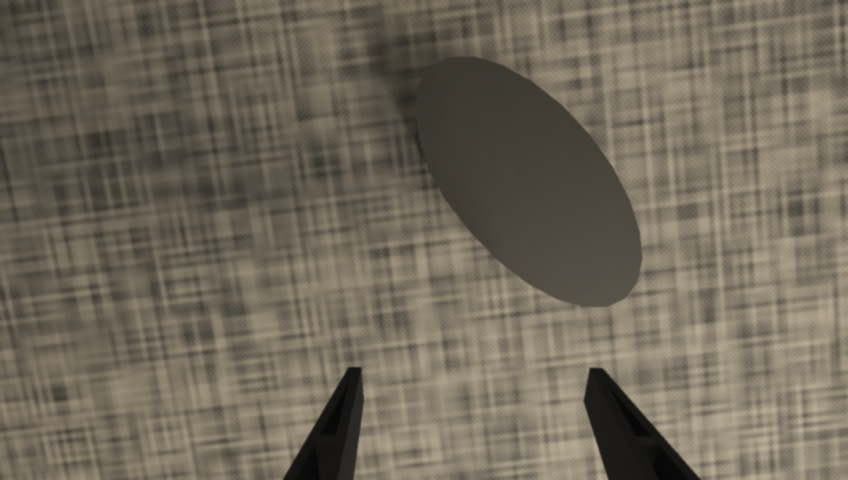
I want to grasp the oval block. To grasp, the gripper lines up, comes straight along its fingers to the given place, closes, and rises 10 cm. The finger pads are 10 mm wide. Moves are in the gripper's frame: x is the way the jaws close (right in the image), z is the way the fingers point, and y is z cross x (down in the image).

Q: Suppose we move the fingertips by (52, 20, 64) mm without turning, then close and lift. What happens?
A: A finger catches its edge, and pushes it aside.

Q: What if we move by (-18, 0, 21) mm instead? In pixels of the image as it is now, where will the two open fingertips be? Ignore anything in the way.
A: (301, 326) and (492, 327)

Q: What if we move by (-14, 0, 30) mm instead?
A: (325, 307) and (505, 307)
